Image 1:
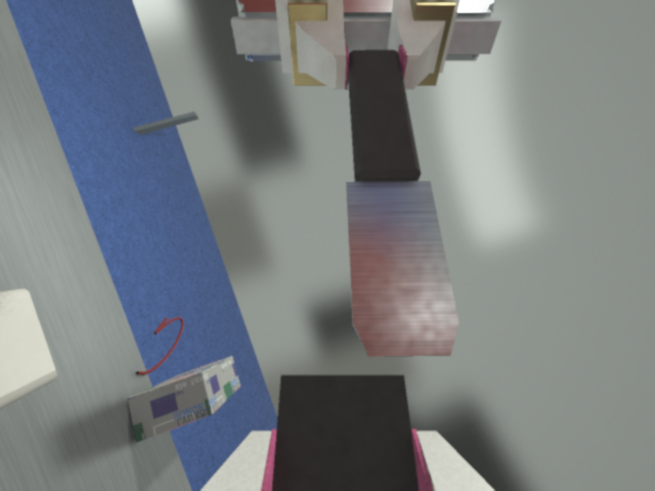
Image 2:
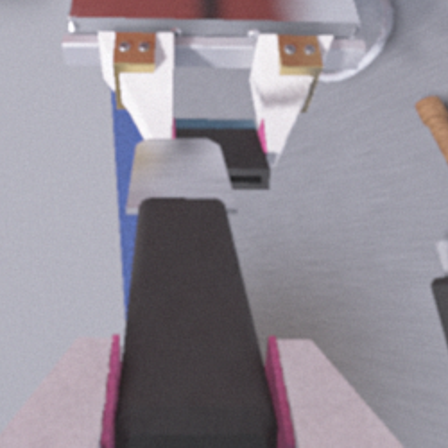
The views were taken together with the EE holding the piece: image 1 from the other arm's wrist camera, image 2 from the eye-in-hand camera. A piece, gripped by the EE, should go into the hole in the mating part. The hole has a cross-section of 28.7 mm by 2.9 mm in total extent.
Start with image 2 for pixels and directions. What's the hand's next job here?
Tilt the piece's tail end 7 deg further from the camera, pivoting on its tip. Shift the piece 14.1 mm to the right and 17.6 mm further from the camera. Then slide it straight in.

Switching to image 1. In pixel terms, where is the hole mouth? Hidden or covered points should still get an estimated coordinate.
(341, 378)

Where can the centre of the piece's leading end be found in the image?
(409, 356)

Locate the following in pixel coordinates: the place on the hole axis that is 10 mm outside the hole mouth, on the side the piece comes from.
(341, 342)

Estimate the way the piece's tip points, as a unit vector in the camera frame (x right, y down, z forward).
[0.01, 0.89, -0.45]

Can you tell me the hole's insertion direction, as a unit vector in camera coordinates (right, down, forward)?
[0.00, 0.83, -0.56]

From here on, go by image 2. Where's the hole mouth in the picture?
(222, 179)

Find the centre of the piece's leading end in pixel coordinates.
(177, 139)

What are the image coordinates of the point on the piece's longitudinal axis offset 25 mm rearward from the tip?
(179, 167)

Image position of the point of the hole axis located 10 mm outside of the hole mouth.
(224, 194)

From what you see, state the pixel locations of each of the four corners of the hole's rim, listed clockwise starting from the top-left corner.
(181, 174), (262, 175), (262, 183), (181, 182)

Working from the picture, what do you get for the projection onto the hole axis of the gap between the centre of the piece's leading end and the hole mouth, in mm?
2.0

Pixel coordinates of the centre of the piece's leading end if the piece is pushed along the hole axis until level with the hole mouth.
(177, 136)

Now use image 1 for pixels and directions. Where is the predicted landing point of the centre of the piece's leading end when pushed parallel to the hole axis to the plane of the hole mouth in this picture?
(410, 364)
